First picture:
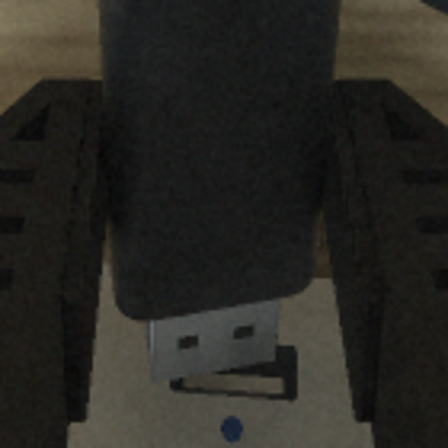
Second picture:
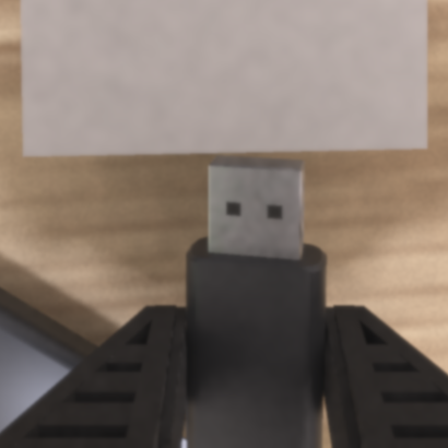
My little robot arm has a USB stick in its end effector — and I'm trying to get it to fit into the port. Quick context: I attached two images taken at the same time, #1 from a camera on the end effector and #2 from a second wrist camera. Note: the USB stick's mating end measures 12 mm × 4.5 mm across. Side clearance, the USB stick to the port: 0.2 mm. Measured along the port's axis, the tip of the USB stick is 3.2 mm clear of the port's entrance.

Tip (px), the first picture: (210, 348)
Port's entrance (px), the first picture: (234, 368)
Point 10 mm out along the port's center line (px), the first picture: (235, 317)
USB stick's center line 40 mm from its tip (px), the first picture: (218, 47)
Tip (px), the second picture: (257, 161)
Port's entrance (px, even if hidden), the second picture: (239, 137)
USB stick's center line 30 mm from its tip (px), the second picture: (255, 377)
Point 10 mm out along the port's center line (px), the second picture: (239, 214)
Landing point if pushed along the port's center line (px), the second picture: (257, 136)
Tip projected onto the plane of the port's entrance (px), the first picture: (210, 364)

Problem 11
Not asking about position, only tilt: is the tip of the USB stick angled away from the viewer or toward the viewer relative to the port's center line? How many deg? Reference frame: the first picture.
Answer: Toward, 6°

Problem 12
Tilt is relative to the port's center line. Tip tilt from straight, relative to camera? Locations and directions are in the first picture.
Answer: 6° toward the camera.

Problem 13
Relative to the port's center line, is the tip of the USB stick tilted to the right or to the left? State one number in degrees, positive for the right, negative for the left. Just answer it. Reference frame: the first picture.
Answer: -1

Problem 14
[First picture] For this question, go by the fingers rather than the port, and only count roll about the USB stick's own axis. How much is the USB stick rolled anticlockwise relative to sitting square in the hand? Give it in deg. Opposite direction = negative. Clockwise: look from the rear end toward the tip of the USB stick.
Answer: 10

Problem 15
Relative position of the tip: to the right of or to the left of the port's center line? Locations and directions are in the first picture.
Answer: Left

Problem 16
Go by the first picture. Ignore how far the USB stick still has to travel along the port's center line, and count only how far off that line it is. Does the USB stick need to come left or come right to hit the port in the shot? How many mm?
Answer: Right, 2.3 mm

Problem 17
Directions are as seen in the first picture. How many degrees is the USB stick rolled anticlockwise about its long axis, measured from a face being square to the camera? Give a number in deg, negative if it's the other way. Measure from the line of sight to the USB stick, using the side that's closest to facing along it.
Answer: 13

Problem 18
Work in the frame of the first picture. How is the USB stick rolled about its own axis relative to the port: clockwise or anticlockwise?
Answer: Anticlockwise

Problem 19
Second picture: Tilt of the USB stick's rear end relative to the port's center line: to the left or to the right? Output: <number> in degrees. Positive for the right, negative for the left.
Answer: -1
